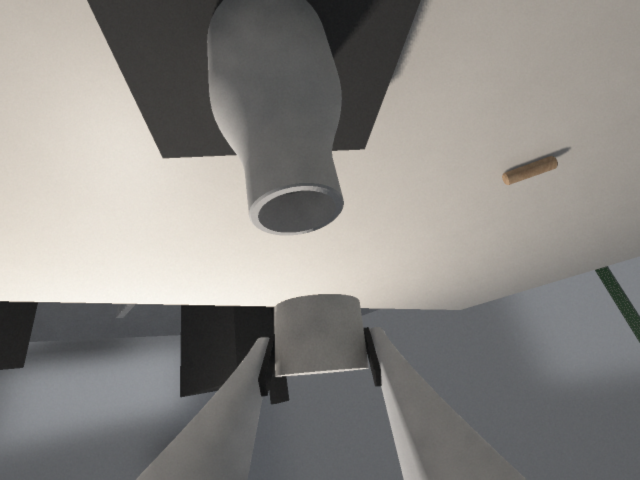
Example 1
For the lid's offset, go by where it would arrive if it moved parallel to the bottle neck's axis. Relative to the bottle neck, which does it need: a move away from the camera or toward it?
toward
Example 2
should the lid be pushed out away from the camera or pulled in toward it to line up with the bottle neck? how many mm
pulled in toward the camera, 40.0 mm
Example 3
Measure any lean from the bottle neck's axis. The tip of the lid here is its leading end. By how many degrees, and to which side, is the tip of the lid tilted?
6.0° to the right
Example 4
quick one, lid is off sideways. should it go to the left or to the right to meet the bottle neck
to the left
